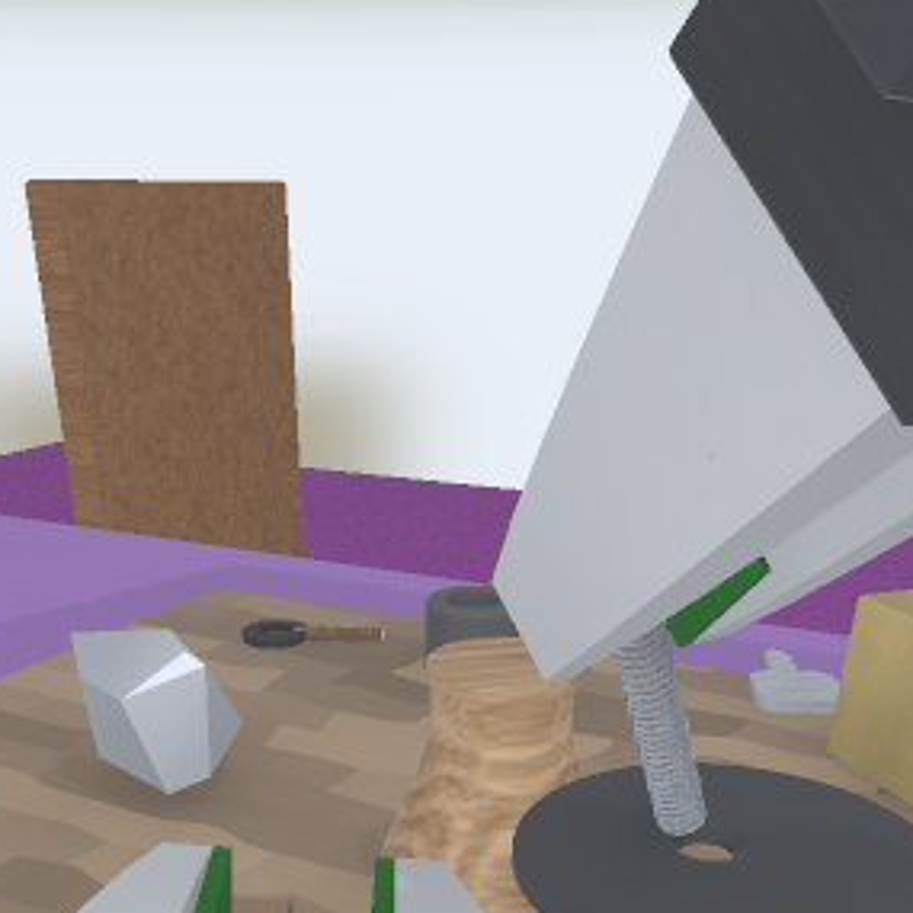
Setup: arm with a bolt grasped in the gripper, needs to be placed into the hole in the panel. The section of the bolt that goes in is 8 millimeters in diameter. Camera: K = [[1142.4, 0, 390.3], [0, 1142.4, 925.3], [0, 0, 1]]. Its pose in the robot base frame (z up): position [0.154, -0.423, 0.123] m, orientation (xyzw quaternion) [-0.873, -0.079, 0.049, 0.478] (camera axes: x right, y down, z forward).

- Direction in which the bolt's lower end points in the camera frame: [0.34, 0.61, 0.72]
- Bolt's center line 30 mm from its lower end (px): (648, 676)
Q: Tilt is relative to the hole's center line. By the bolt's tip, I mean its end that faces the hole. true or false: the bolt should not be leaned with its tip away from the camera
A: true
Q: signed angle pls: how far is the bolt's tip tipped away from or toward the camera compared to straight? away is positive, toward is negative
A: +21.5°
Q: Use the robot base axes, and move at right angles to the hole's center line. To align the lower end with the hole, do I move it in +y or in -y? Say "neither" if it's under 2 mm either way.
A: -y
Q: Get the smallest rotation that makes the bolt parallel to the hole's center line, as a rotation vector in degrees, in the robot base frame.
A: [-20, 16, 0]
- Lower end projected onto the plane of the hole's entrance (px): (680, 827)
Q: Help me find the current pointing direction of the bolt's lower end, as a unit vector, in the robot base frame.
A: [0.27, 0.33, -0.90]
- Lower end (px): (681, 818)
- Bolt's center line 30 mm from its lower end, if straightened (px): (707, 636)
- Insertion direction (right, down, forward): [0.01, 0.84, 0.54]
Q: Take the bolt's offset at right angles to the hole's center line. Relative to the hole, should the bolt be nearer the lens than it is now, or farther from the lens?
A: Nearer
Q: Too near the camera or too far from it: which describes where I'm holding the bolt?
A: Too far from it.
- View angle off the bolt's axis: 44.1°
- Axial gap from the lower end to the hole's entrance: 1.7 mm
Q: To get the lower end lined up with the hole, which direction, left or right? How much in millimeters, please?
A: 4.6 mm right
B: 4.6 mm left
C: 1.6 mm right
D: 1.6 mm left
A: A
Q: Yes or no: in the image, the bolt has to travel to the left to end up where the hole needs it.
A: No
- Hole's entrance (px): (708, 841)
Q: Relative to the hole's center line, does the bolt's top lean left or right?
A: Left
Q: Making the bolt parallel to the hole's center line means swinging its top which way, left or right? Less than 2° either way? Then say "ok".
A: Right
